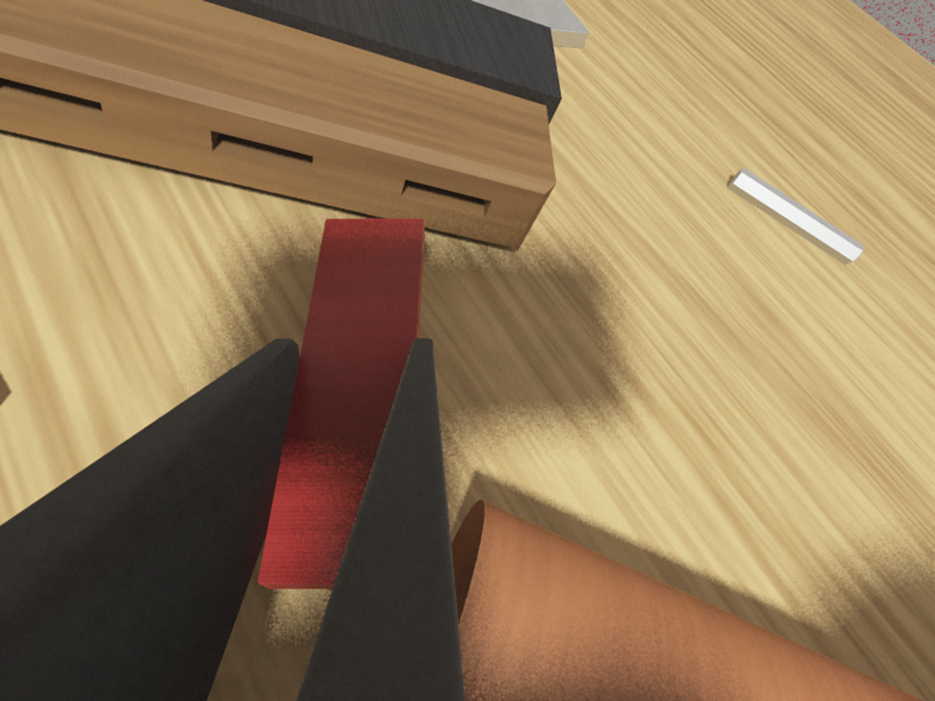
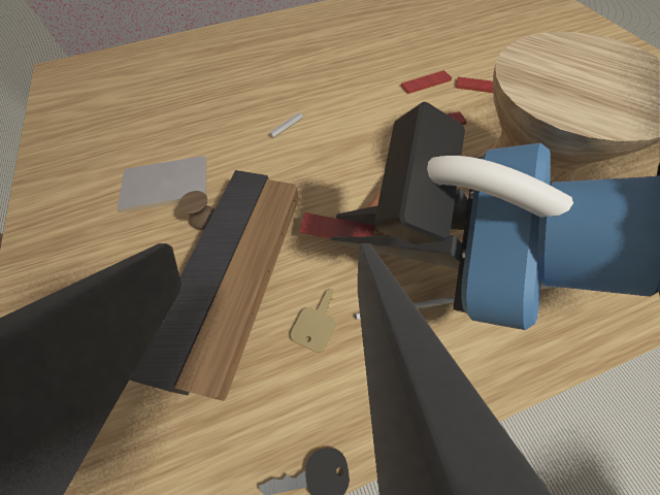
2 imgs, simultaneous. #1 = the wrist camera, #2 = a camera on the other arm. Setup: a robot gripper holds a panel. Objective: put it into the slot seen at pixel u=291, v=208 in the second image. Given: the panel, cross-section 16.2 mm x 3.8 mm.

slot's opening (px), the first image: (446, 199)
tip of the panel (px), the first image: (376, 225)
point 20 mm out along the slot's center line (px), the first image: (443, 279)
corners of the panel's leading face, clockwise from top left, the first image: (325, 217), (423, 217), (424, 233), (330, 233)
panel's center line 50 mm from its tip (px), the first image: (340, 527)
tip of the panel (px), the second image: (302, 222)
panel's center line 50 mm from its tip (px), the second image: (364, 234)
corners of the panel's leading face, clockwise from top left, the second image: (304, 212), (304, 213), (300, 232), (299, 231)
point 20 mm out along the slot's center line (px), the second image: (315, 212)
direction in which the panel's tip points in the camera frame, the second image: [-0.97, -0.19, 0.11]
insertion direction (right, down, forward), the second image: [-0.97, -0.19, 0.15]
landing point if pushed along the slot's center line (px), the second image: (287, 219)
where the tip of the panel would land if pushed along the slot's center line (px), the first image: (382, 176)
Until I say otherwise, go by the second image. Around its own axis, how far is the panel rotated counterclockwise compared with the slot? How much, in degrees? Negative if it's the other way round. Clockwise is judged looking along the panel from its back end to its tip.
18
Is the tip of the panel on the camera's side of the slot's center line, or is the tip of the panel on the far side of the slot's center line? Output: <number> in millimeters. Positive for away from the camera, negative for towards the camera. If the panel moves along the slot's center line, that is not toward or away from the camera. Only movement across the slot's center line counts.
-8
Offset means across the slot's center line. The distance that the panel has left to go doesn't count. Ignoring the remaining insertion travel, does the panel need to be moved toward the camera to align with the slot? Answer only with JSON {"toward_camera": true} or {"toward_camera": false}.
{"toward_camera": false}
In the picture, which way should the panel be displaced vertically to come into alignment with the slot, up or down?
Up
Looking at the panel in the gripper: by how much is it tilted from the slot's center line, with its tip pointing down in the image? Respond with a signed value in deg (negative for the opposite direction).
-1
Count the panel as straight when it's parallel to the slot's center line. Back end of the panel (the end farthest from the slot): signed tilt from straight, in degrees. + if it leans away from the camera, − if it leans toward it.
2°
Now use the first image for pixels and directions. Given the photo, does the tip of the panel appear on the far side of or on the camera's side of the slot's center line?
camera's side
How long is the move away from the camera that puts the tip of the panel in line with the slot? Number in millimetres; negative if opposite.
4
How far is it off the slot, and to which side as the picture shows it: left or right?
12 mm to the left
